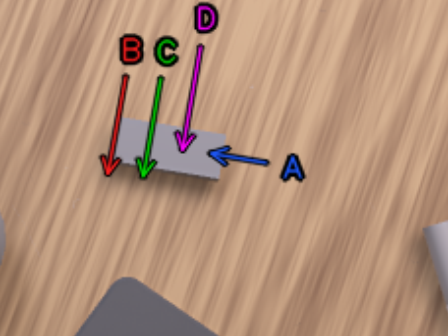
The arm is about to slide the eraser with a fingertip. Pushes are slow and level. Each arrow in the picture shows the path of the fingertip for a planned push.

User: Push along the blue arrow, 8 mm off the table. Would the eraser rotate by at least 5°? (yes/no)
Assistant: no
